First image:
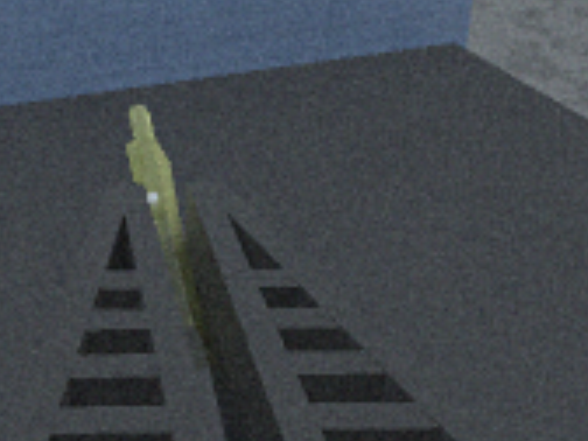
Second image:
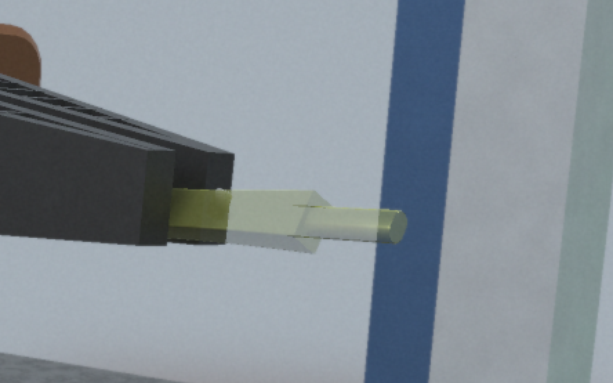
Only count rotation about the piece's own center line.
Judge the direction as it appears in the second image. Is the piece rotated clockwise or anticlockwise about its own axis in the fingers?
Clockwise

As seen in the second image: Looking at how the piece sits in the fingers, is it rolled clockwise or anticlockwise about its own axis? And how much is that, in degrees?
29.7° clockwise

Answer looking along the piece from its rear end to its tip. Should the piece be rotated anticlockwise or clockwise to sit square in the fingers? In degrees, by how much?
29.7° clockwise

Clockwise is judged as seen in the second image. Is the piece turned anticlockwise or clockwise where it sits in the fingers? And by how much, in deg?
29.7° clockwise

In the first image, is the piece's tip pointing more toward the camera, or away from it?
Away
